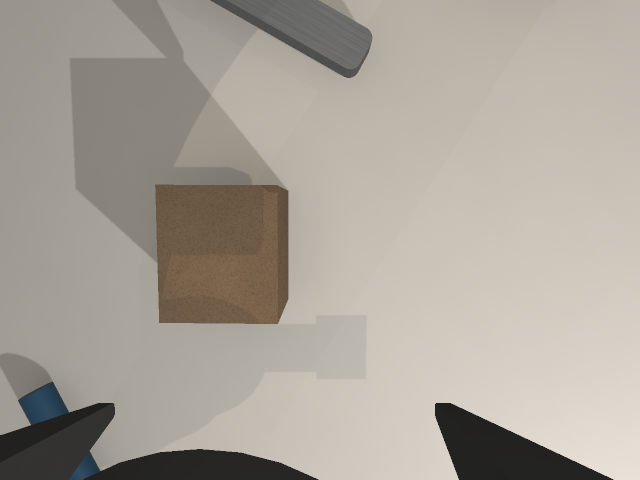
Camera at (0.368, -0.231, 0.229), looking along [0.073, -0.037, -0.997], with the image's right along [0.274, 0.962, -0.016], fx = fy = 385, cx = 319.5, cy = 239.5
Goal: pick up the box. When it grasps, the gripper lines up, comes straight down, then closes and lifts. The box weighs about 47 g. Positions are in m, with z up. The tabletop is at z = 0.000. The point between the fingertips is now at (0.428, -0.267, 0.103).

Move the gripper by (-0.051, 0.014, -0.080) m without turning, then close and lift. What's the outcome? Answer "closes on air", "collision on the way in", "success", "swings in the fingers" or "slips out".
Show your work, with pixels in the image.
Open fingertips: (190, 237) and (393, 236)
Their height above the table: 0.023 m
Way in: a finger hits the box at (169, 245).
Answer: collision on the way in

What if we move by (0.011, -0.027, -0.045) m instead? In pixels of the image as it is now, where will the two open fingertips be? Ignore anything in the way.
(121, 395) and (356, 396)

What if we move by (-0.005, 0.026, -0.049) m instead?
(220, 330) and (456, 329)
